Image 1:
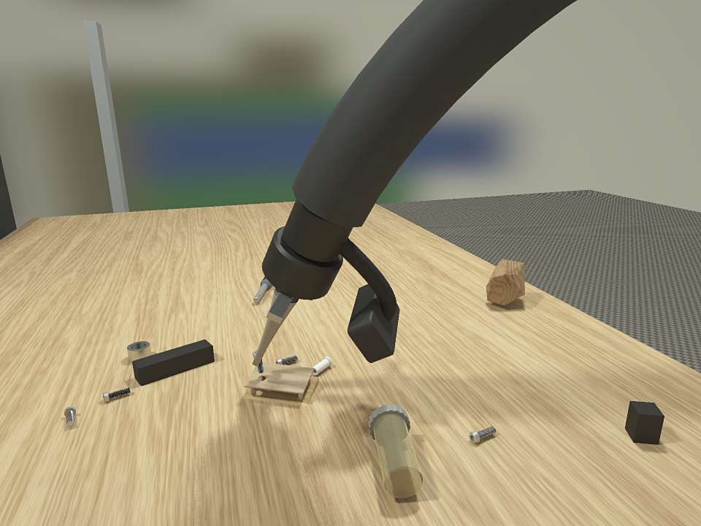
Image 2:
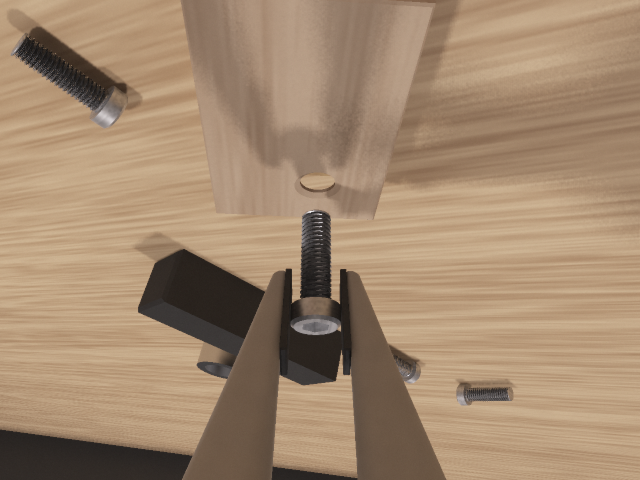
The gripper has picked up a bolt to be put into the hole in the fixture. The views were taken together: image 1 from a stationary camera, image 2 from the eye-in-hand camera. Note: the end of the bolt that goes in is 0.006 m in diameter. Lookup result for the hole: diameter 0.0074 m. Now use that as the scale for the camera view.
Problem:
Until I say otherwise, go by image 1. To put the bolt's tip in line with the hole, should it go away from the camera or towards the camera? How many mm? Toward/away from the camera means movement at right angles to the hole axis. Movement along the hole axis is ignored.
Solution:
0.2 mm towards
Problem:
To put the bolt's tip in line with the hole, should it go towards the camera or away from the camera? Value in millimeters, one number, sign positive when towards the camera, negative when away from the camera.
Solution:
0.2
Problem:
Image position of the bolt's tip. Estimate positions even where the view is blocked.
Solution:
[261, 371]
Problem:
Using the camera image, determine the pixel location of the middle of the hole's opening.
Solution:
[262, 377]
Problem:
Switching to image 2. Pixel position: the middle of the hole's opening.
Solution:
[317, 185]
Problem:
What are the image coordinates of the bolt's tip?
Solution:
[316, 216]
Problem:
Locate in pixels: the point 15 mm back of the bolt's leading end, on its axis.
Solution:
[315, 284]
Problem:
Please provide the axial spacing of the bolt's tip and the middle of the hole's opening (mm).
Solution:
7.4
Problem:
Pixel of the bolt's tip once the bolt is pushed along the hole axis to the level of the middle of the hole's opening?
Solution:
[316, 186]
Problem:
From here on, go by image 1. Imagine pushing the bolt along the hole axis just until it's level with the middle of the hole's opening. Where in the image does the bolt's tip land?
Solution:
[262, 377]
